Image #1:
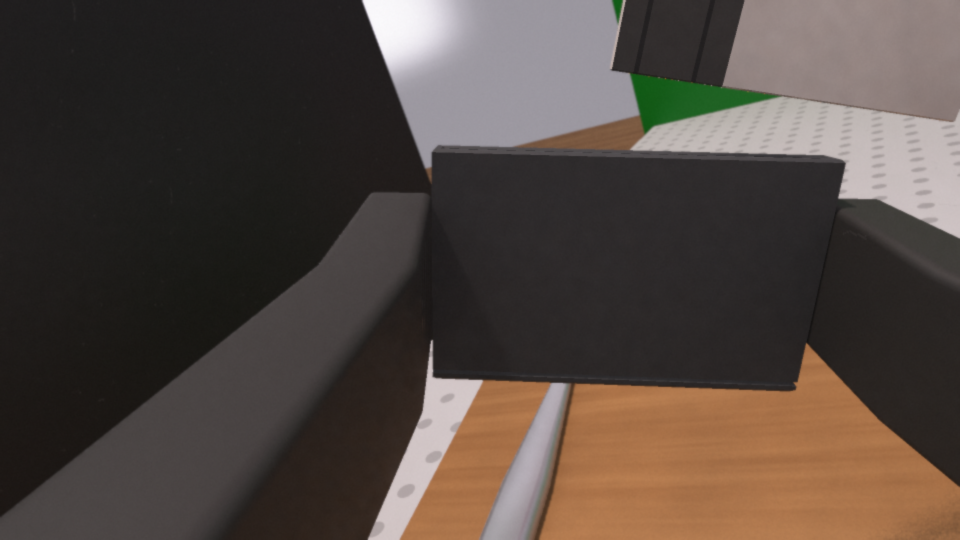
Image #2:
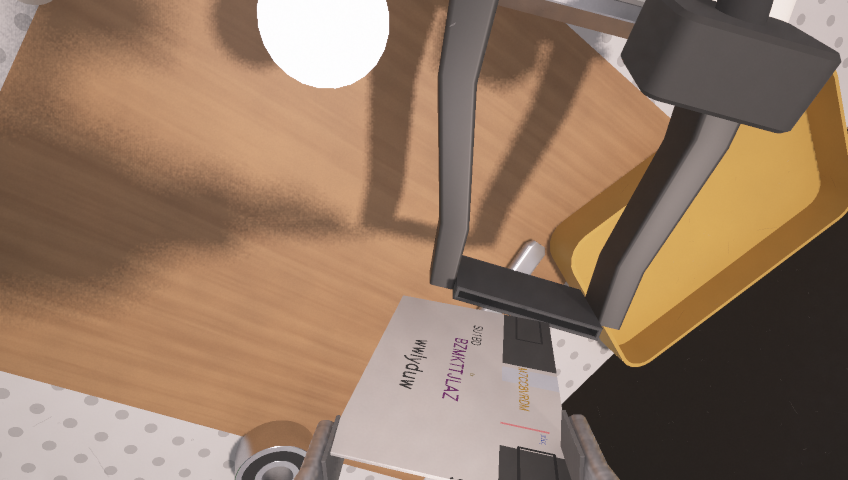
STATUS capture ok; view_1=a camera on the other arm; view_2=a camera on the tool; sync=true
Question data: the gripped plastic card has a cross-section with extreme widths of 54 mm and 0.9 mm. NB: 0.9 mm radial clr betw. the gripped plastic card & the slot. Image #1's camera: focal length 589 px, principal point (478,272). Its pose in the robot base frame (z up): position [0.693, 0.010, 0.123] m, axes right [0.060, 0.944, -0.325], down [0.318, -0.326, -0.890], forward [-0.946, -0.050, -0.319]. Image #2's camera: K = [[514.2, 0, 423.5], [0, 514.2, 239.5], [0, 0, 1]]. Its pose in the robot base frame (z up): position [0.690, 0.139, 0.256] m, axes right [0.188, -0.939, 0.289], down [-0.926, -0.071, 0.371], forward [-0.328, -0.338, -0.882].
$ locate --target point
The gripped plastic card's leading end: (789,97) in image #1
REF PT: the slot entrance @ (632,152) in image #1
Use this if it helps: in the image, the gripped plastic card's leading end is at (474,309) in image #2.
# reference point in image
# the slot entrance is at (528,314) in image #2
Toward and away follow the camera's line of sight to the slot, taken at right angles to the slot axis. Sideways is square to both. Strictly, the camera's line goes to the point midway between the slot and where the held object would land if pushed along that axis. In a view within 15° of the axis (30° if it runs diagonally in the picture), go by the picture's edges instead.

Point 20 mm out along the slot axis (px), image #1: (648,3)
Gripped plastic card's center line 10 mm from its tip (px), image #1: (812,22)
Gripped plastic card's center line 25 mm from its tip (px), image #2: (469,342)
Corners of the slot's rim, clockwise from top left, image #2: (459,291), (597,331), (595,337), (457,296)
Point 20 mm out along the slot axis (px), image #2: (536,340)
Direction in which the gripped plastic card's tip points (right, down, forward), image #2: [0.16, -0.29, 0.94]
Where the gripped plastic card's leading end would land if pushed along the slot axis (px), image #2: (473,300)
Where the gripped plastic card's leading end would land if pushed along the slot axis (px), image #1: (779,155)
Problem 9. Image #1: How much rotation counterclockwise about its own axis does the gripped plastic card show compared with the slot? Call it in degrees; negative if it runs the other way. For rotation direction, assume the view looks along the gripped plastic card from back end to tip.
9
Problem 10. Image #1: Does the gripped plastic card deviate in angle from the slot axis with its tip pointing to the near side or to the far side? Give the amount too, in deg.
2° to the near side
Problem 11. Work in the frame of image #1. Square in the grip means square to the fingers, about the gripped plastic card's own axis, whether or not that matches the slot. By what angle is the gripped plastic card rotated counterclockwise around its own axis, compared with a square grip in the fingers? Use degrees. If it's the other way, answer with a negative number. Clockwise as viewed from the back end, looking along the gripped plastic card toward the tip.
-10
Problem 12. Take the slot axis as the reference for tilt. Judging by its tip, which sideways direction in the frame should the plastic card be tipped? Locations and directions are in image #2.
Left
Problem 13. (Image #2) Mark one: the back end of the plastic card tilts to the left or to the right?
left
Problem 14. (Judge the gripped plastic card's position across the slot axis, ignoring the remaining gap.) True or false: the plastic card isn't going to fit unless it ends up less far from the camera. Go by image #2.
False
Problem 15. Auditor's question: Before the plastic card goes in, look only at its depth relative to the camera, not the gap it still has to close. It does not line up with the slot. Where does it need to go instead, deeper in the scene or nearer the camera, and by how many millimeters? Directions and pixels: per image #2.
Deeper in the scene, 9.9 mm
